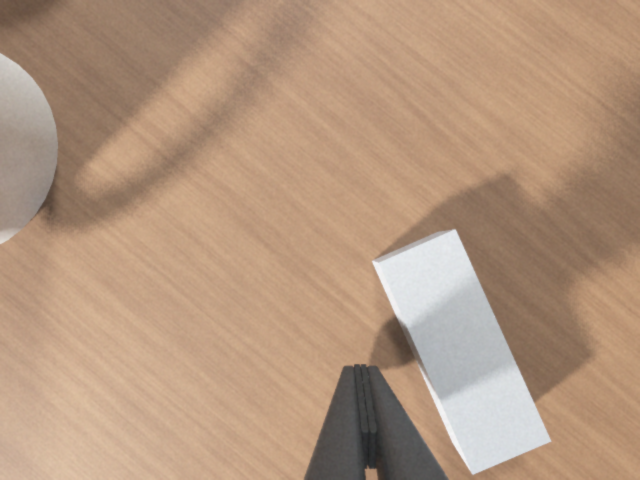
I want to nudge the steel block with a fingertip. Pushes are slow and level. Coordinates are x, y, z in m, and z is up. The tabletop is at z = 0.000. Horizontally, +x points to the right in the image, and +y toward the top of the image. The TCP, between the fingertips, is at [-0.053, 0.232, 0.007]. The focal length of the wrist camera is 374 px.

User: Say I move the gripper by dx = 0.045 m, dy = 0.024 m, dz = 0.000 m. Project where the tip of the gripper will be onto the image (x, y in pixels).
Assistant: [493, 310]

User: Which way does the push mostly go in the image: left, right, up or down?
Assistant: right

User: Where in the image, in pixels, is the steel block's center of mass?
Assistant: [453, 343]

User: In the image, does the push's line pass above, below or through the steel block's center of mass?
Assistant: Above it

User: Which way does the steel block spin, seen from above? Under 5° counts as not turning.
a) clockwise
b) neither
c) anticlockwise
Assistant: a

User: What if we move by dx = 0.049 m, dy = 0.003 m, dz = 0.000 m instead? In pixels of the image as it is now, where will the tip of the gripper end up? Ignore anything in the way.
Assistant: [506, 372]

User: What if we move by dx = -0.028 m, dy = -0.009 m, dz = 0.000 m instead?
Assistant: [279, 404]

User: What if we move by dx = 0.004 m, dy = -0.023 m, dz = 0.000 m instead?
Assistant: [370, 447]

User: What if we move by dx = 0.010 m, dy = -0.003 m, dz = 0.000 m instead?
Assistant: [390, 387]
